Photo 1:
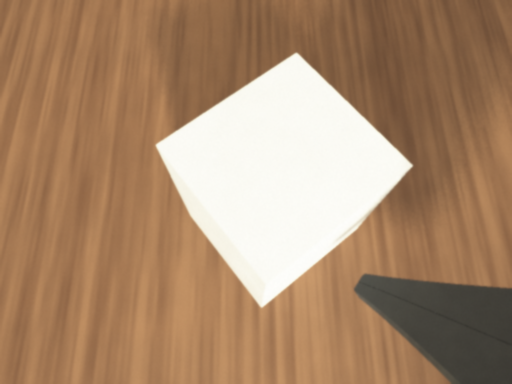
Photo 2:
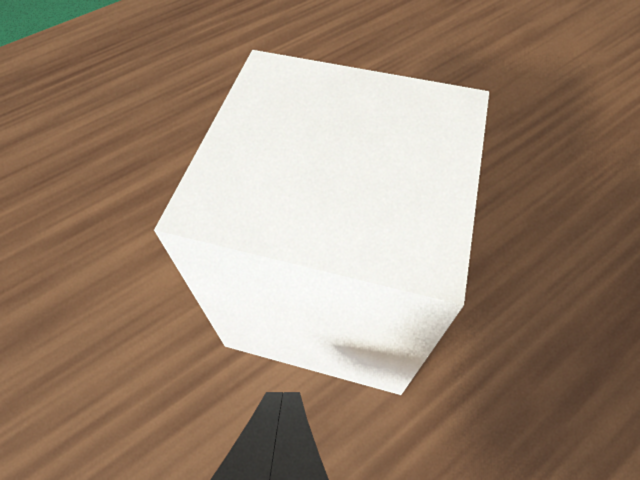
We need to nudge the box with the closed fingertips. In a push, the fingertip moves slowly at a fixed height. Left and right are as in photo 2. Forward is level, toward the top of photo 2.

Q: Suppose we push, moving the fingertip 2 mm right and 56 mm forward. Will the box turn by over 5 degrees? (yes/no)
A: yes

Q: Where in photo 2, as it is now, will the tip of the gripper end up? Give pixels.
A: [298, 217]

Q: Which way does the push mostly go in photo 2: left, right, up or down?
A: up

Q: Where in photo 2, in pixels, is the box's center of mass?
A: [334, 240]

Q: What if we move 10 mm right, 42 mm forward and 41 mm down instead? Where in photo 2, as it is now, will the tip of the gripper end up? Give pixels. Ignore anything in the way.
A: [321, 307]

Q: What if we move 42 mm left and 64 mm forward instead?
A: [165, 196]

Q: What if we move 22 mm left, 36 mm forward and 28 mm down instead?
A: [231, 308]

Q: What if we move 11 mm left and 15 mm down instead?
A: [248, 409]

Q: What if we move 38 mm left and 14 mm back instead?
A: [122, 460]

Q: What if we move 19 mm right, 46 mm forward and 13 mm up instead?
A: [355, 218]

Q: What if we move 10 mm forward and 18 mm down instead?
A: [289, 378]
